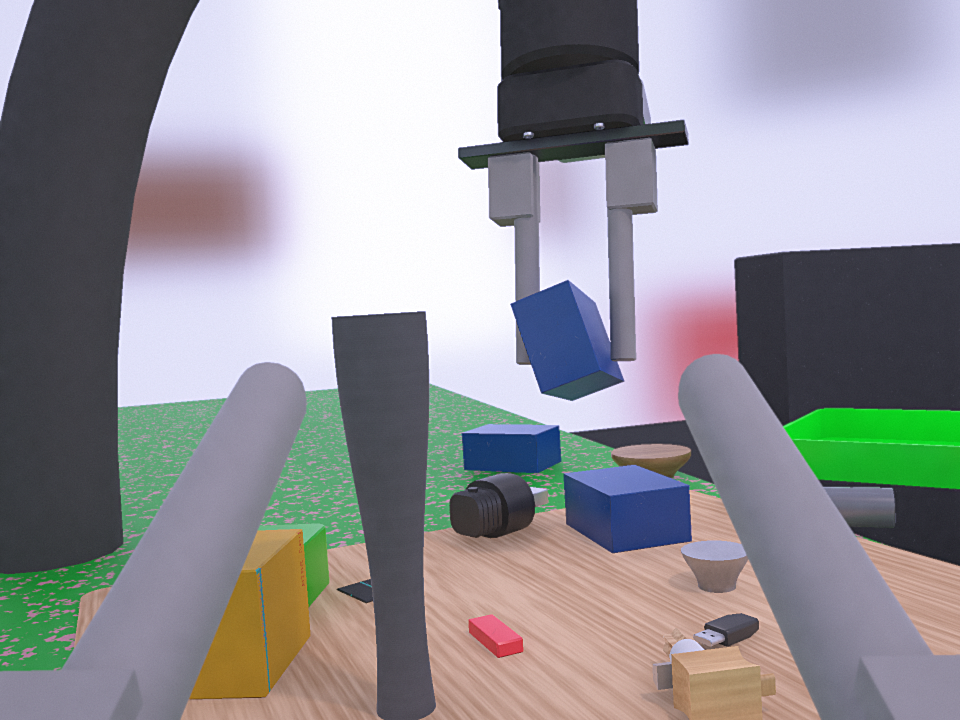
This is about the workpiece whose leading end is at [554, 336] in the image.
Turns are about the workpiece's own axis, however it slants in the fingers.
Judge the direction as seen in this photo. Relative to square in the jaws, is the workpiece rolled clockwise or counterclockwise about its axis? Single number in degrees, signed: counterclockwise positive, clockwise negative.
18.9
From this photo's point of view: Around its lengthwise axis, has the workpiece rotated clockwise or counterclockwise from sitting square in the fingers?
Counterclockwise
